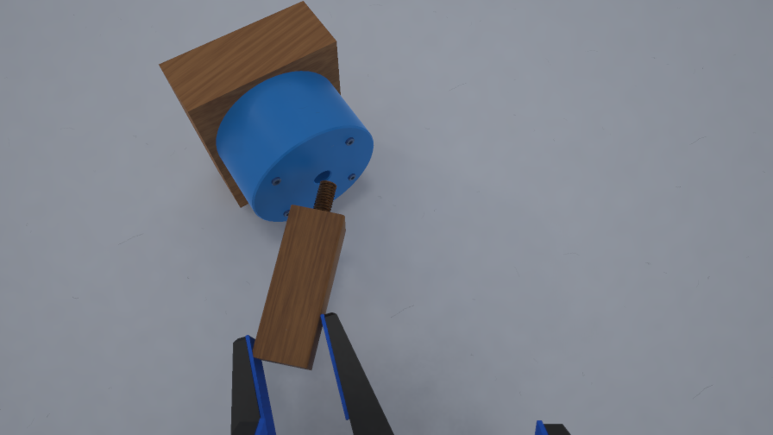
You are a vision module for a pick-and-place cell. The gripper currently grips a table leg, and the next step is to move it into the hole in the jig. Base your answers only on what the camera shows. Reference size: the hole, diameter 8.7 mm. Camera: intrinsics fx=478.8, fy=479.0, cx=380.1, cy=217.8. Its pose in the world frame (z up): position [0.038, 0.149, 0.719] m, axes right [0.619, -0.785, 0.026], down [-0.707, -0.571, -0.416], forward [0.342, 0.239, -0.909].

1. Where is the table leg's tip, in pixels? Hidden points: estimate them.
(328, 184)

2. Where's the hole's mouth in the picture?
(322, 177)

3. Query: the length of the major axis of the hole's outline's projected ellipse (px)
19 px

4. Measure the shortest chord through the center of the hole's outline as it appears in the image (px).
9 px

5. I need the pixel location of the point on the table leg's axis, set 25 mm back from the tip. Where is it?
(315, 236)

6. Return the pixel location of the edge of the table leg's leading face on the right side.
(336, 184)

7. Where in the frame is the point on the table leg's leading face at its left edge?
(320, 183)

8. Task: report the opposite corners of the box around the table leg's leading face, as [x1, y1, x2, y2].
[320, 180, 336, 187]

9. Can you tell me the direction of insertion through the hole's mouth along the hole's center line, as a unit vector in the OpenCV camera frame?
[-0.56, -0.76, 0.33]

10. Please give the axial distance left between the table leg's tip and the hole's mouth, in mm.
7.2 mm

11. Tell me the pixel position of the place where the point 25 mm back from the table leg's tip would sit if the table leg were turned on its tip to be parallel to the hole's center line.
(358, 227)

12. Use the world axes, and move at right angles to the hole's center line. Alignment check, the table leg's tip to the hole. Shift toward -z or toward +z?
-z

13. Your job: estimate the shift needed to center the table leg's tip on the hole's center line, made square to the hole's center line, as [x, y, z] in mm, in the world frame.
[0.9, -0.3, -6.0]

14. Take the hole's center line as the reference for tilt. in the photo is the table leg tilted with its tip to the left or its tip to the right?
right

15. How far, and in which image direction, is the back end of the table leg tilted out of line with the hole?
45° to the left

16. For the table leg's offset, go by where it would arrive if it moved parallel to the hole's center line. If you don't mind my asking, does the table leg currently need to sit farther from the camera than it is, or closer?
farther

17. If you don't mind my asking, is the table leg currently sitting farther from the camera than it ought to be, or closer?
closer

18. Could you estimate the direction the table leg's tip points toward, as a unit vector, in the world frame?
[0.89, 0.46, 0.08]

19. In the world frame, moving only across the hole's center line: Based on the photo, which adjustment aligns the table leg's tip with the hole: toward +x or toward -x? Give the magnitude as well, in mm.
+x, 0.9 mm
